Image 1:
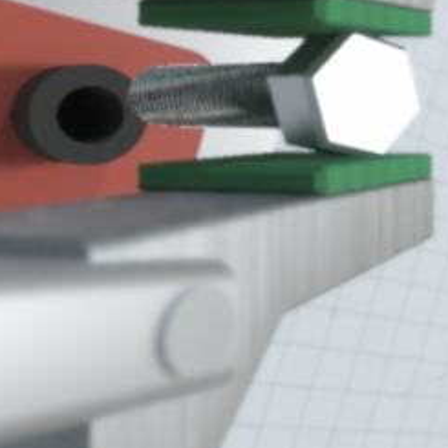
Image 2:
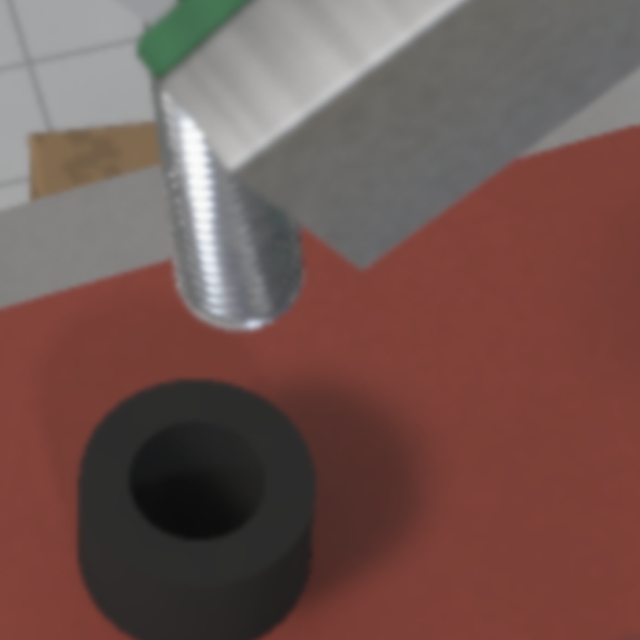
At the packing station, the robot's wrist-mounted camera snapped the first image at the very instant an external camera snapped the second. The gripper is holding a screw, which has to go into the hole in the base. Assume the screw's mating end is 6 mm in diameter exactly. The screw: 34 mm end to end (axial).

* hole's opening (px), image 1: [91, 114]
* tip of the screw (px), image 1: [159, 96]
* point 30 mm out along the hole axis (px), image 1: [198, 119]
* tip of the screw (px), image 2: [239, 275]
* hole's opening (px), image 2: [197, 480]
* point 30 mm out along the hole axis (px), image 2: [210, 142]
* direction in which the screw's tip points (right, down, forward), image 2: [0.12, 0.53, 0.84]
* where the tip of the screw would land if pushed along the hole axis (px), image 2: [227, 509]
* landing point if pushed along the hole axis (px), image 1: [87, 95]
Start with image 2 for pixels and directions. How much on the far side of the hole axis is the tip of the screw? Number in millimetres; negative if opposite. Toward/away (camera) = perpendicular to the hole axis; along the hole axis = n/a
-2
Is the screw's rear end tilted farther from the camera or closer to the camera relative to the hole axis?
closer
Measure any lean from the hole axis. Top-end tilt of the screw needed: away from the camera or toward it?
The top end needs tilting 3° away from the camera.
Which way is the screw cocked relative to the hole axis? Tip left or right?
right
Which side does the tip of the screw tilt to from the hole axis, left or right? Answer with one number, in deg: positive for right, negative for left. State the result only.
4
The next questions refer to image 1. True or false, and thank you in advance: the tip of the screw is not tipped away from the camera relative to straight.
True
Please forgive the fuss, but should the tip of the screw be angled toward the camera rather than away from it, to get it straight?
No
